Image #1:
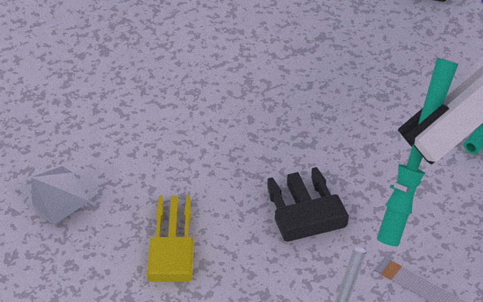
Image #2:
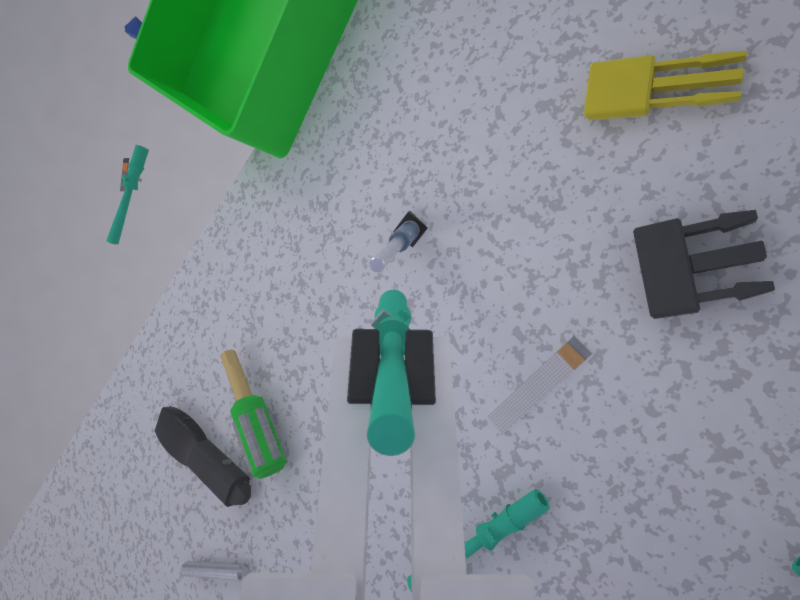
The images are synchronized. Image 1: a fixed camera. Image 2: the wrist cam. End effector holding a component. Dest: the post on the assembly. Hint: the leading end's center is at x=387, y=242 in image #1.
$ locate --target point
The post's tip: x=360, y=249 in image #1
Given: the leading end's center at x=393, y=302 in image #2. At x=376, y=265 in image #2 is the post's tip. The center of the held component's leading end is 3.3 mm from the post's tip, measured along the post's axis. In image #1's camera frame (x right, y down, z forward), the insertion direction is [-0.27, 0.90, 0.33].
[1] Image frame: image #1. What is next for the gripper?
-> Swing the component's tail end 9.3 degrees nearer to the camera, pivoting on its leading end. Shift the component 9.2 mm to the left and 9.8 mm nearer to the camera. Then slide it straight on.
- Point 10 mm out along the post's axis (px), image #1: x=368, y=228
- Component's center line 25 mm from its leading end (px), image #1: x=406, y=185
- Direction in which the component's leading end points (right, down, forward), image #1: [-0.28, 0.94, 0.17]
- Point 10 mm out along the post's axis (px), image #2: x=370, y=271
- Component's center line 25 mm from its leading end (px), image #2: x=392, y=329
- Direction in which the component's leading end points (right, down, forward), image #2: [-0.01, -0.31, 0.95]
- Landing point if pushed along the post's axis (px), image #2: x=394, y=300
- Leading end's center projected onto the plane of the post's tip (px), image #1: x=384, y=249
